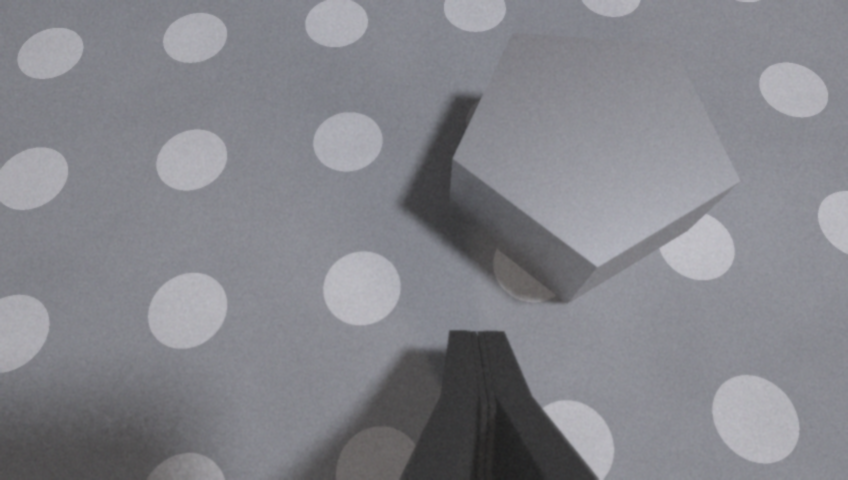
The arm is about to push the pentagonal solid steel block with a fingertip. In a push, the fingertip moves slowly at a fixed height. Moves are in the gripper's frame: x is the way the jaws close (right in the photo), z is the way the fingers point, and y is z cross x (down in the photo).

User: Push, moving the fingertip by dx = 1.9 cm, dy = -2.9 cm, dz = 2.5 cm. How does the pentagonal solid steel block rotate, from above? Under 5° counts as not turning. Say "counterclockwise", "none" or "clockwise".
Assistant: none

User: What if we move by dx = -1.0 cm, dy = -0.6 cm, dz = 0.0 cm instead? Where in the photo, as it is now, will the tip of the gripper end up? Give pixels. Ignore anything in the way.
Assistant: [430, 351]
